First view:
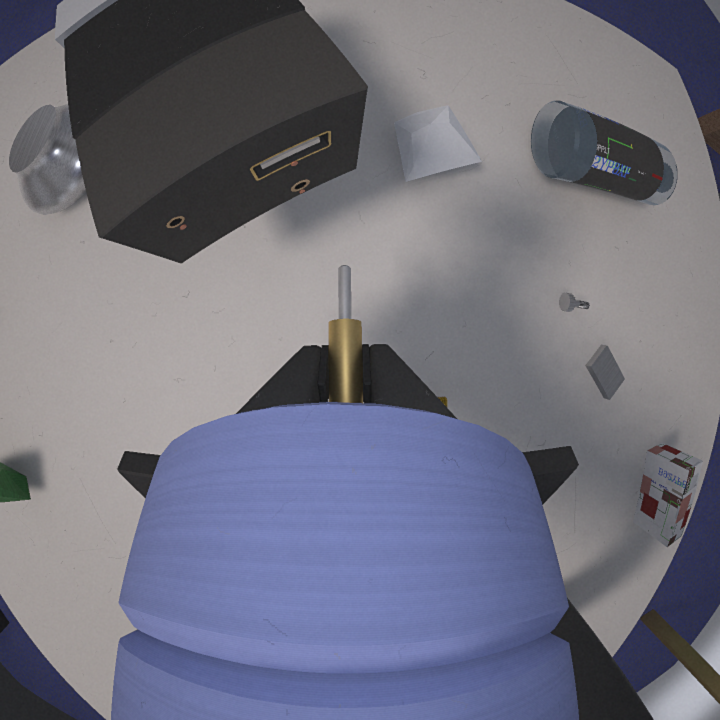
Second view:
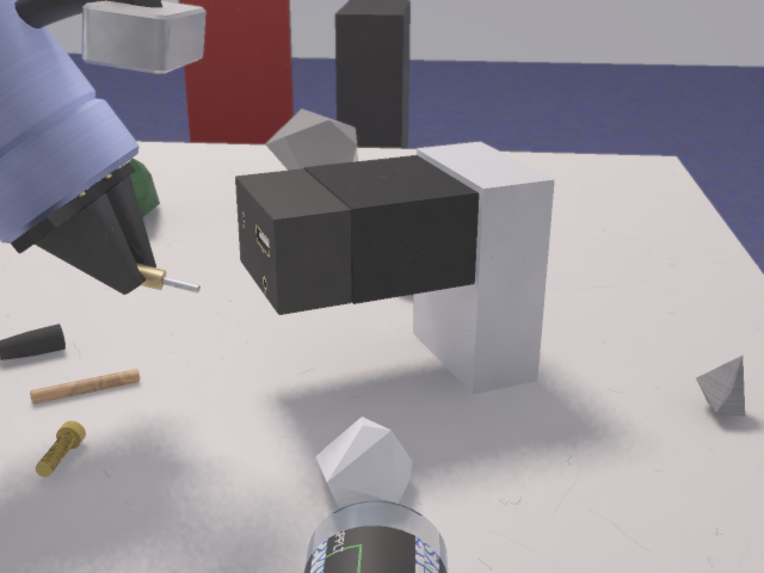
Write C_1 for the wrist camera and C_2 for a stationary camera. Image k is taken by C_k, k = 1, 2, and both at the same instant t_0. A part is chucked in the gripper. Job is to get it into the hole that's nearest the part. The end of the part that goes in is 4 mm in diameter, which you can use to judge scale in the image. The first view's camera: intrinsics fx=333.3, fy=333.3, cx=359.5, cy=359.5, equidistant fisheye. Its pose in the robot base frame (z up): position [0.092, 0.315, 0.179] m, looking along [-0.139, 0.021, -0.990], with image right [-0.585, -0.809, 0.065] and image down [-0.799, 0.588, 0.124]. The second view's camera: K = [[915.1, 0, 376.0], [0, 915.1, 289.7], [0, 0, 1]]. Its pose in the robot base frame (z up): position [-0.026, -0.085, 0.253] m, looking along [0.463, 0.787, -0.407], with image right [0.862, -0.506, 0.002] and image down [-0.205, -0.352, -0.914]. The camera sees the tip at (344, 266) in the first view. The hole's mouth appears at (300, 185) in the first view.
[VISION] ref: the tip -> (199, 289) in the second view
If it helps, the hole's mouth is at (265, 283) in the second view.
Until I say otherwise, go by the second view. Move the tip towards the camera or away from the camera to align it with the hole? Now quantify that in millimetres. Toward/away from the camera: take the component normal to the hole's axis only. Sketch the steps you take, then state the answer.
The second view: tip at (199, 289), hole at (265, 283)
The first view: tip at (344, 266), hole at (300, 185)
Let g be the gap along the axis, d the offset away from the second view's camera, and s the offset downward in the second view
s ≈ -2.0 mm
In the second view it looks 31.3 mm out along the axis: 0.97 g + 0.23 d = 31.3
In the first view it looks 0.1 mm across the axis (right is positive): -0.95 d + 0.32 s = 0.1
Solving: g = 32.5 mm, d = -0.8 mm
Answer: away, 0.8 mm
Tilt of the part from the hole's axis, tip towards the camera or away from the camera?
towards
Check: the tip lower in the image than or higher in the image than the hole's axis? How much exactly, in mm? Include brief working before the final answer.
Tip at (199, 289), hole at (265, 283)
Gap along the axis ≈ 32.4 mm
Pushed straight in, it lands at (264, 279)
Its miss has a component of 4.0 px up in the image
Scale that way ≈ 2.03 px/mm
Offset = 4.0 / 2.03 = 2.0 mm
Answer: higher, 2.0 mm
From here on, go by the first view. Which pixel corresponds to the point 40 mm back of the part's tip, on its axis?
(346, 395)
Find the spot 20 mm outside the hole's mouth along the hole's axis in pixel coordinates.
(327, 234)
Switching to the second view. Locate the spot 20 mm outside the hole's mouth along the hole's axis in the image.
(225, 289)
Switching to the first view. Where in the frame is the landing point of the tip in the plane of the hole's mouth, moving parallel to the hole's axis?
(299, 183)
